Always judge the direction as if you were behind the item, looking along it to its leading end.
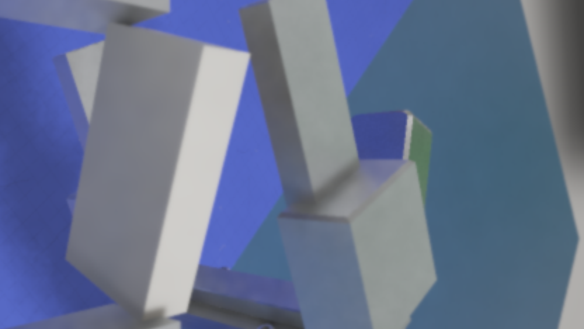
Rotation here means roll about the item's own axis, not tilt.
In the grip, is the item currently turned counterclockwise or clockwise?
clockwise

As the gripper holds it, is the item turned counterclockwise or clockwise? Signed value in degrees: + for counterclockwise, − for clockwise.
-21
